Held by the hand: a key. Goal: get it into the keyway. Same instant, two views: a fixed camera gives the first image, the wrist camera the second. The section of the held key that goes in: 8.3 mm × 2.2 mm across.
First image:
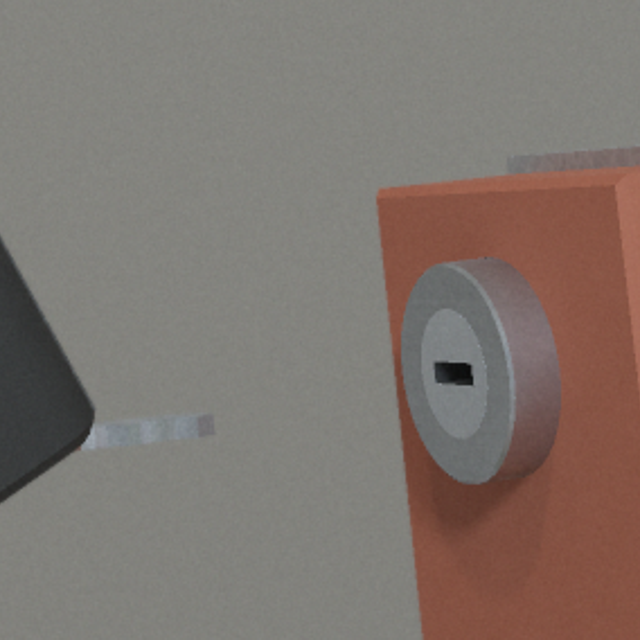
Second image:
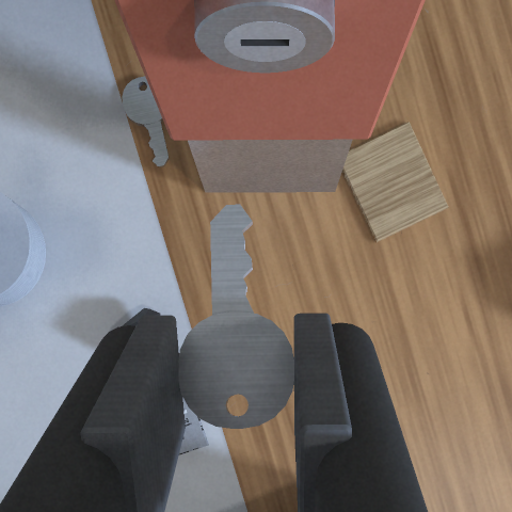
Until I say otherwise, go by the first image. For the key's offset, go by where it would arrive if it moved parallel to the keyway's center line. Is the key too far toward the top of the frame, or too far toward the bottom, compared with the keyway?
Too far toward the bottom
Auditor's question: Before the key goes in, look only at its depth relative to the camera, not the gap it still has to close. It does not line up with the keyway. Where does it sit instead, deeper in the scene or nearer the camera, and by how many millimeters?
Deeper in the scene, 6.1 mm
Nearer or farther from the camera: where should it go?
nearer
